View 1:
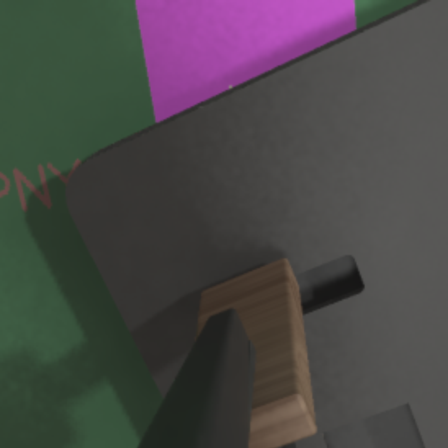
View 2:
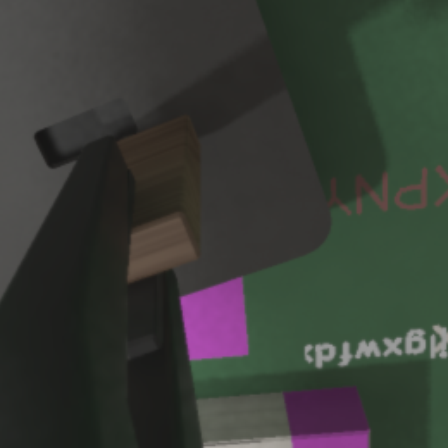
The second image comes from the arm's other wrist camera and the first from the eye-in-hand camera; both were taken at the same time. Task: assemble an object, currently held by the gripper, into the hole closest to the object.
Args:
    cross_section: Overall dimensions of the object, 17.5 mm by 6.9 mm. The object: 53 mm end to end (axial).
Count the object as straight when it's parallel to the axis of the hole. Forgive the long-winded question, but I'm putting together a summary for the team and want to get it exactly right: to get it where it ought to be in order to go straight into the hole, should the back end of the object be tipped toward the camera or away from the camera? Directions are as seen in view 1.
Toward
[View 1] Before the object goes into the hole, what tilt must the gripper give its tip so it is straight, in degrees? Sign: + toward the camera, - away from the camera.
-4°
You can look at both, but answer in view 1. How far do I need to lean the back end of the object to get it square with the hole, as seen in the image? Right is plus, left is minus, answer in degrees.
-2°
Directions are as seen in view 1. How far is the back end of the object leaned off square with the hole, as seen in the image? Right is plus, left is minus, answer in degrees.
2°
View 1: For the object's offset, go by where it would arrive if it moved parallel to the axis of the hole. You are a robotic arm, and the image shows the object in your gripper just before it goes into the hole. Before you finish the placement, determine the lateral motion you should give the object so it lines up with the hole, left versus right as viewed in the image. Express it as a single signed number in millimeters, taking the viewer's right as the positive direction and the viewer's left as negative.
+11.9 mm
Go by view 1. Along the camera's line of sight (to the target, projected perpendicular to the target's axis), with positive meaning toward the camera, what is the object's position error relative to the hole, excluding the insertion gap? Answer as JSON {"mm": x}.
{"mm": 1.4}
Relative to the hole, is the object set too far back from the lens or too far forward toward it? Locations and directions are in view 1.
Too far forward toward the lens, 1.4 mm.
